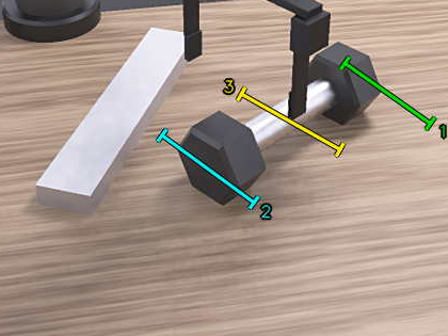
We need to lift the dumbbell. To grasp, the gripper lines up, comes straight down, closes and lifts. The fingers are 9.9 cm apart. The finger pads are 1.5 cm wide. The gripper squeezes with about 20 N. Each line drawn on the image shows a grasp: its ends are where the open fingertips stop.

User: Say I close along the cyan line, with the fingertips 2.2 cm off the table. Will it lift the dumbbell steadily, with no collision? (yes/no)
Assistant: no
